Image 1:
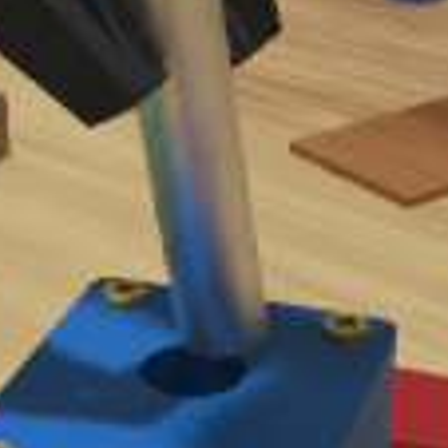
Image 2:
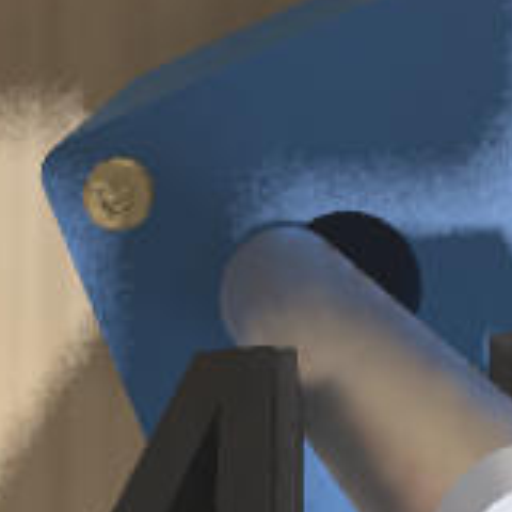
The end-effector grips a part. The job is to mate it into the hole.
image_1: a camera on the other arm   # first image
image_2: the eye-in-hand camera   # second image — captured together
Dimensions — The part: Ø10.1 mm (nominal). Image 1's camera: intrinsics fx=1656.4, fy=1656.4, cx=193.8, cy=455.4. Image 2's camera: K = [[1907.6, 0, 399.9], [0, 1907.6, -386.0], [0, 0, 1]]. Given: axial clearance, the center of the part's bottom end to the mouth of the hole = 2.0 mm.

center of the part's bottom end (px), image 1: (225, 338)
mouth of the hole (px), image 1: (192, 370)
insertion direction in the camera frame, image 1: [-0.01, 0.84, 0.54]
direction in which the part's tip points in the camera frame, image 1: [0.14, 0.73, 0.67]
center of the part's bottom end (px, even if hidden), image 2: (280, 290)
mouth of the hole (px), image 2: (346, 287)
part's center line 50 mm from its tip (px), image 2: (456, 480)
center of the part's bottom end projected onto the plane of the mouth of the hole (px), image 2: (281, 285)
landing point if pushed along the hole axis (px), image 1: (224, 354)

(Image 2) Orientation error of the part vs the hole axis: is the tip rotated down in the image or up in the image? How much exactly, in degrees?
0°

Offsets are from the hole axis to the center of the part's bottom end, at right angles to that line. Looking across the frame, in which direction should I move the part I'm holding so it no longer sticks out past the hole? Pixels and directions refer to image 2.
To the right.

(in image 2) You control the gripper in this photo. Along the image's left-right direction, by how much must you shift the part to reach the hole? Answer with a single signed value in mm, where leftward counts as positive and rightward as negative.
-5.2 mm

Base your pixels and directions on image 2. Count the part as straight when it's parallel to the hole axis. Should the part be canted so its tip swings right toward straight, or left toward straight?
Right

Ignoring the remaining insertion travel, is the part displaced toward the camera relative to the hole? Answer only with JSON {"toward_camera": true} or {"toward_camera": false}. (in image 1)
{"toward_camera": false}

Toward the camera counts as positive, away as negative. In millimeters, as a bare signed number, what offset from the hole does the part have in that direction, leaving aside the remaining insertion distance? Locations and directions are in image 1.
-3.7

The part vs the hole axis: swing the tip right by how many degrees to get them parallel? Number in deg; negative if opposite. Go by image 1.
-9

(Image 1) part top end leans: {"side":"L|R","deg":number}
{"side":"L","deg":9}
